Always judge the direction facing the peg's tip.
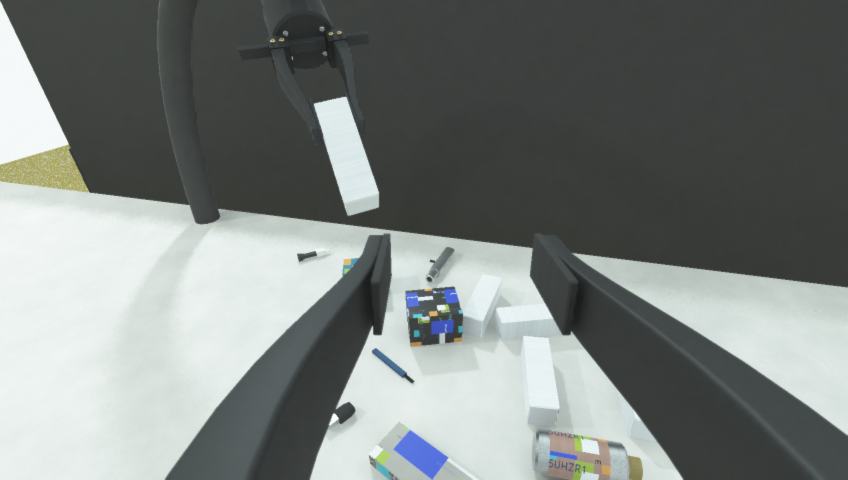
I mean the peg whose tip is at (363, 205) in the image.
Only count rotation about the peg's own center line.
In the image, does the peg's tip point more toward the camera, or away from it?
toward
